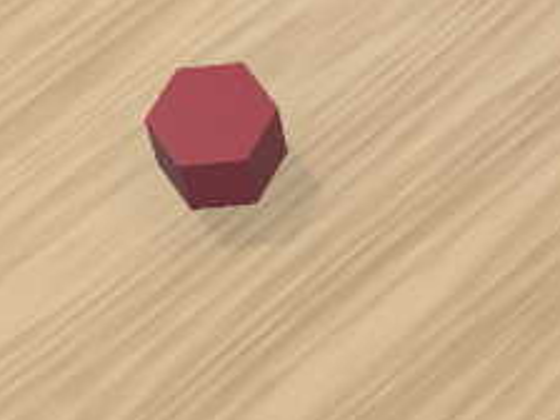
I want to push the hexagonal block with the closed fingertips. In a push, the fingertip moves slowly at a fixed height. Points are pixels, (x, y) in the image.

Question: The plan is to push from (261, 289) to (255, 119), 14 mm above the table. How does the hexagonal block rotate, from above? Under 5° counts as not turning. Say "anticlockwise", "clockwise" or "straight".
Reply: anticlockwise
